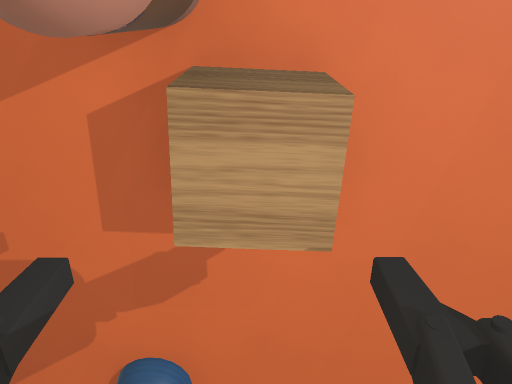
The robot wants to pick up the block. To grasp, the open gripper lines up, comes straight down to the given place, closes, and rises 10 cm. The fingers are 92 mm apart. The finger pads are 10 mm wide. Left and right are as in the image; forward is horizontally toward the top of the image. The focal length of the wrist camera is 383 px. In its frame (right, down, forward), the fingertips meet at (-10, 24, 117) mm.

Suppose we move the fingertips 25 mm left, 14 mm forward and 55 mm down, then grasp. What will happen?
A finger hits the block on the way in.

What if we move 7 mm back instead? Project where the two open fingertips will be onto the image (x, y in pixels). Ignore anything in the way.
(76, 290) and (368, 290)

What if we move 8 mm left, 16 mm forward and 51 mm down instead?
(98, 164) and (322, 164)

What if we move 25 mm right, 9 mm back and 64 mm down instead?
(188, 204) and (384, 204)

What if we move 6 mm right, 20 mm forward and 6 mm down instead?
(87, 203) and (395, 203)

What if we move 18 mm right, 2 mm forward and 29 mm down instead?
(151, 219) and (397, 219)
